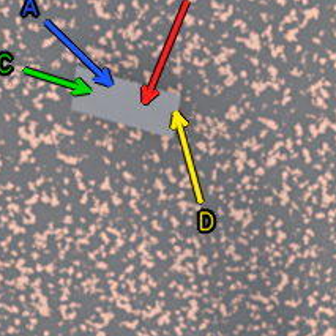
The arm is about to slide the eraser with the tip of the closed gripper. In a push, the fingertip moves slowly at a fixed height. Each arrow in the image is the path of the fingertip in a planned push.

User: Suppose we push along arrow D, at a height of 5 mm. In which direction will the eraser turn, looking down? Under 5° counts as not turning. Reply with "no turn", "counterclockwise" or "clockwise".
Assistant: counterclockwise

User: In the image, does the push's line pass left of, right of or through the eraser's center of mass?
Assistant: Right of it

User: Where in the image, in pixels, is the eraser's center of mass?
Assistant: [129, 103]

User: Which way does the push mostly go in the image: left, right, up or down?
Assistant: up

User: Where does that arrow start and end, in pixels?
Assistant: From [200, 201] to [176, 113]
